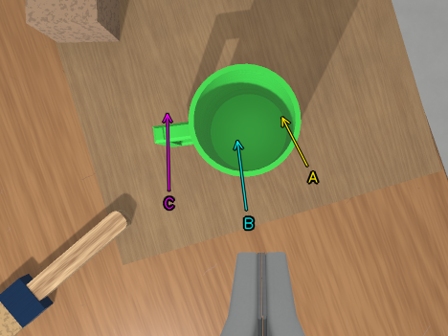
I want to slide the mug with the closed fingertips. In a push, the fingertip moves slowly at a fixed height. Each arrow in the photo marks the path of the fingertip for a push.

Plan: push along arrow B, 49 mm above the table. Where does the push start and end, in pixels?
From (246, 210) to (237, 141)

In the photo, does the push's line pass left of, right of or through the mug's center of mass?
Through it

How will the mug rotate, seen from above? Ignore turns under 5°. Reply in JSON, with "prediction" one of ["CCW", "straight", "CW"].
{"prediction": "straight"}
